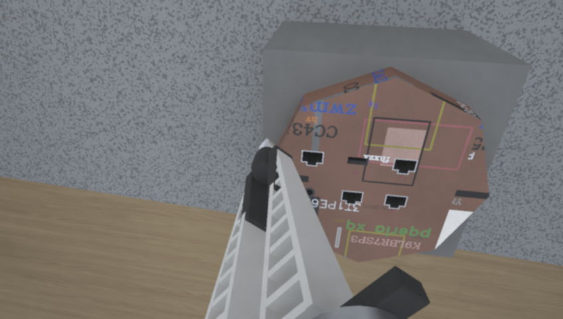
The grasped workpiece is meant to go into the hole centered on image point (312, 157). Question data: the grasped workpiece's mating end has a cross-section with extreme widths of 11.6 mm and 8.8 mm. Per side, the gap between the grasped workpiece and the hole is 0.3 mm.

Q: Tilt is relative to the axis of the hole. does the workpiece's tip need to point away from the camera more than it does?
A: no
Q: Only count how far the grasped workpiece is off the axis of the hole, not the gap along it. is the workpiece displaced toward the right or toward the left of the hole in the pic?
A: toward the left
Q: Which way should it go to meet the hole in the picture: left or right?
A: Right
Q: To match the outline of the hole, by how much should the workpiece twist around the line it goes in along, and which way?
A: Anticlockwise, 37°.
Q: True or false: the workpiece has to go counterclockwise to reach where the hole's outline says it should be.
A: True.
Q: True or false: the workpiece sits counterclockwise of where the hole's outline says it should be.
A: False.
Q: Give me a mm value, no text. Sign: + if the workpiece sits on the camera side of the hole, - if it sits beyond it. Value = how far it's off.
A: 1.7
